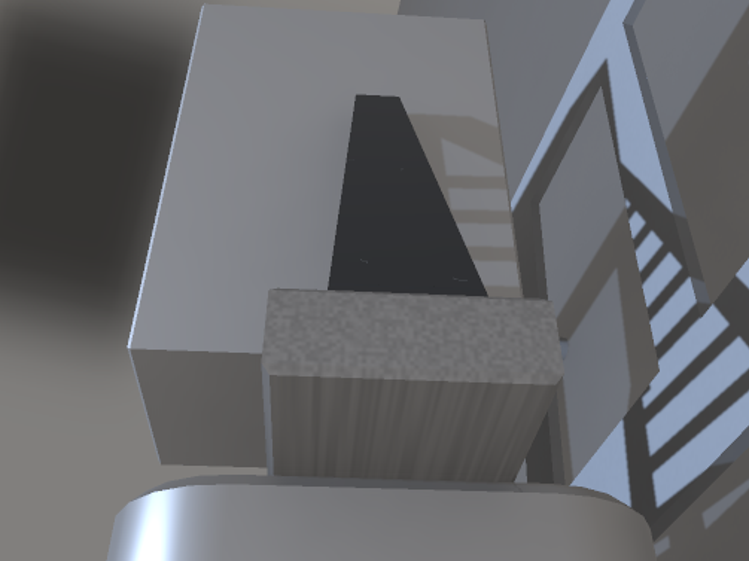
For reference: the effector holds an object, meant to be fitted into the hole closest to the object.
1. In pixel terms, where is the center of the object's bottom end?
(487, 230)

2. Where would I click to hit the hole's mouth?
(578, 265)

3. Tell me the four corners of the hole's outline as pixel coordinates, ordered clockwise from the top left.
(598, 70), (659, 371), (555, 503), (530, 201)

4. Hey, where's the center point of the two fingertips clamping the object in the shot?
(368, 184)

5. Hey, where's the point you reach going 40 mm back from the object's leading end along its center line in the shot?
(186, 217)

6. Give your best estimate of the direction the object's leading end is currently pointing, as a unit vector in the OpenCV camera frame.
[1.00, 0.05, 0.05]

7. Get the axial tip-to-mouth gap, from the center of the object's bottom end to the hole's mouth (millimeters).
14.9 mm

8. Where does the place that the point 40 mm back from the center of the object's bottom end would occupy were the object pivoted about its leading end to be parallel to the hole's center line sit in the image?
(193, 158)

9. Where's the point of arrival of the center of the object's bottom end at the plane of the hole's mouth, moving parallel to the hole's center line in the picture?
(591, 256)

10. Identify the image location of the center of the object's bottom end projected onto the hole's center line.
(477, 240)

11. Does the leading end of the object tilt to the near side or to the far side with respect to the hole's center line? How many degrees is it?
Near side, 3.2 deg

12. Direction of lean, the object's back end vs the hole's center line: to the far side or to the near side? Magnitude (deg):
Far side, 3.2 deg

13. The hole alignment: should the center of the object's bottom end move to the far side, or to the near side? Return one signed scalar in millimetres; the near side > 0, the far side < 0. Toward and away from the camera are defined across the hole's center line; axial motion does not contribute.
-4.1

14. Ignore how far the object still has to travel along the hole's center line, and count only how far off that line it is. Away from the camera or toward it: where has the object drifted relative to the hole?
Toward it

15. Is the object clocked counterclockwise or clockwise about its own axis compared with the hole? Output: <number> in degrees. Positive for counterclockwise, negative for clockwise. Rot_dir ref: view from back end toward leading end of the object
-7.0

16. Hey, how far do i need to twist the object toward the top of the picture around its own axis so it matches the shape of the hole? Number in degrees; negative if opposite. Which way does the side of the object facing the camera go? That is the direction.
7.0

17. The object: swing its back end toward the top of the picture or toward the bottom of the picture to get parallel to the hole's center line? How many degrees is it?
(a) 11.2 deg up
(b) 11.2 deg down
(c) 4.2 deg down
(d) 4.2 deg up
a

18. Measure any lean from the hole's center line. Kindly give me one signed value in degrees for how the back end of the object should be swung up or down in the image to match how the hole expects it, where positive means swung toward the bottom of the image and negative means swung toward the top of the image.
-11.2°

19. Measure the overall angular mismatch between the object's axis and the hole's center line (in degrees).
11.6 deg
